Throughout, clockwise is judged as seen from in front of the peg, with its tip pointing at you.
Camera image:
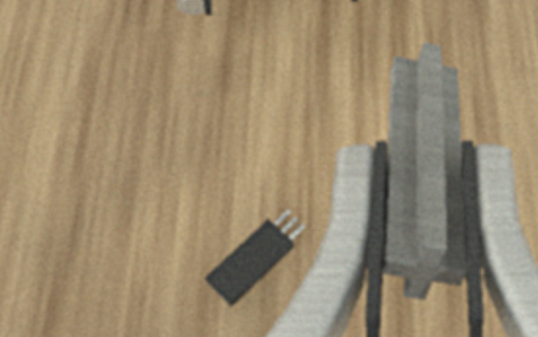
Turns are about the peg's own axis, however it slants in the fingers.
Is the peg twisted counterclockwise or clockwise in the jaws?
counterclockwise
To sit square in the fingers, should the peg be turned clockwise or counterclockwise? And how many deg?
clockwise, 14°
